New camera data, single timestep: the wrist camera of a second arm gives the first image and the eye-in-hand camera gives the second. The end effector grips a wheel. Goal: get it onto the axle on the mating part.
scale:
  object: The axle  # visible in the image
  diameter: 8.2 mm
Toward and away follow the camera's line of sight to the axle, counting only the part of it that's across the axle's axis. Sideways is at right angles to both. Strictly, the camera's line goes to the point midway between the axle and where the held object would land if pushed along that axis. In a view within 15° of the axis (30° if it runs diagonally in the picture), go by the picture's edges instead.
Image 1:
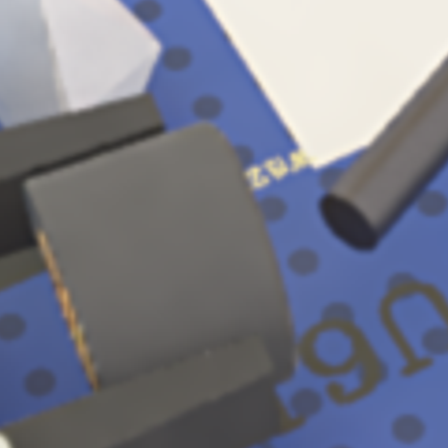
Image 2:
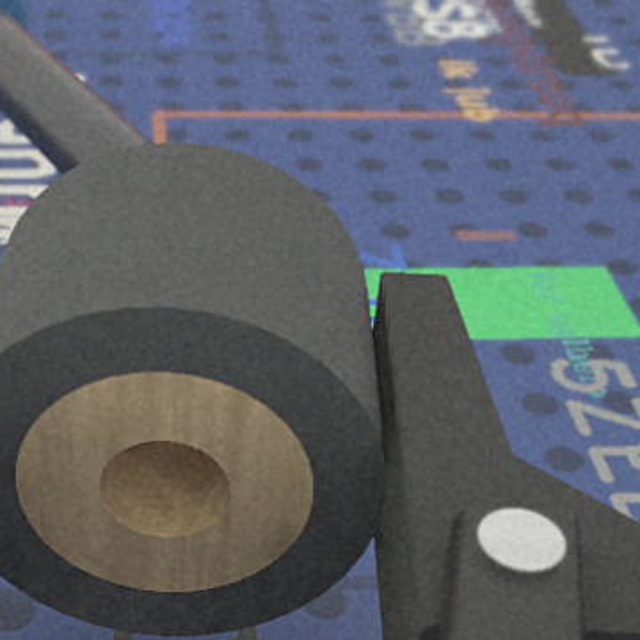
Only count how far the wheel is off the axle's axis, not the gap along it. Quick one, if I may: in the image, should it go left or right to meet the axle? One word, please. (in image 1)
right

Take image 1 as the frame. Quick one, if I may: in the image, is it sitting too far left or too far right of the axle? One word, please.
left

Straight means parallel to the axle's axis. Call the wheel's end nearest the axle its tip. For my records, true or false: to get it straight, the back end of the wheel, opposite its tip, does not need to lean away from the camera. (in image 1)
True

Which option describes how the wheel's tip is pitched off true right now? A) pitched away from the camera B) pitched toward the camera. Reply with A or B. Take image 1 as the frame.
B

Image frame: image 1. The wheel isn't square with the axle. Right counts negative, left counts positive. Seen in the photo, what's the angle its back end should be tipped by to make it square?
-28°

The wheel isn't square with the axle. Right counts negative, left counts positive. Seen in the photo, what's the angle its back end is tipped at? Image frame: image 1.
28°

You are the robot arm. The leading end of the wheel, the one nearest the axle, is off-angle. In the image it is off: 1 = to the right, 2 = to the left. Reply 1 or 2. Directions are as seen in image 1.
1
